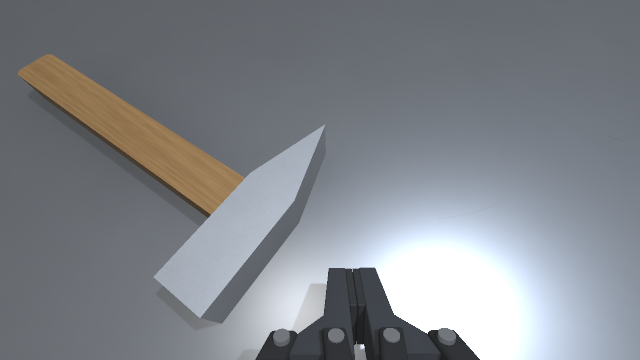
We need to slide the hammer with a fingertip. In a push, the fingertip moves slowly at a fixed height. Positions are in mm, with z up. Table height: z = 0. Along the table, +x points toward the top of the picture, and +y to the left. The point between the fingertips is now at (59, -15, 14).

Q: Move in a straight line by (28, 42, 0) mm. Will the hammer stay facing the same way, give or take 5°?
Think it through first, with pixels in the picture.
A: The push goes from (351, 286) to (254, 221).
In the picture, it goes mostly left.
The center of mass is at (237, 213).
The push's line passes through the center of mass.
Pushing left, through the center of mass, slides it with almost no turn.
Answer: Yes.

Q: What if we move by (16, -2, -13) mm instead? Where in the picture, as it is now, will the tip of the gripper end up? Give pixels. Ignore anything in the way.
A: (352, 255)
